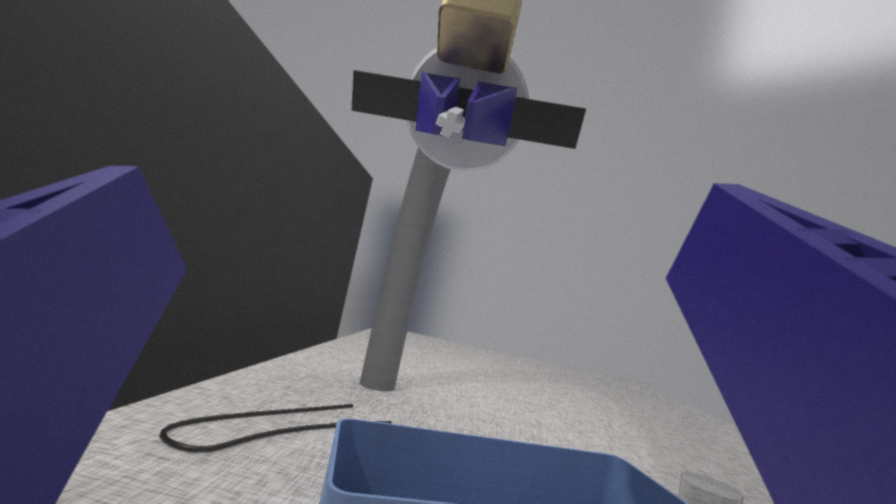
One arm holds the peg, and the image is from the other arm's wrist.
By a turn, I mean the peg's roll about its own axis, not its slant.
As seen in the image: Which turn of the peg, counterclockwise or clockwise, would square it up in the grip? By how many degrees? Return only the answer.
11.7° counterclockwise
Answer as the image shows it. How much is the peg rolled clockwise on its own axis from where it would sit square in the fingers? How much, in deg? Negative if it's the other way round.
11.7
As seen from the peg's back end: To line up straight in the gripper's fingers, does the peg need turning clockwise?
yes
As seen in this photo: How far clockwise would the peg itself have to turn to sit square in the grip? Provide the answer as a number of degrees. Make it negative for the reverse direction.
-11.7
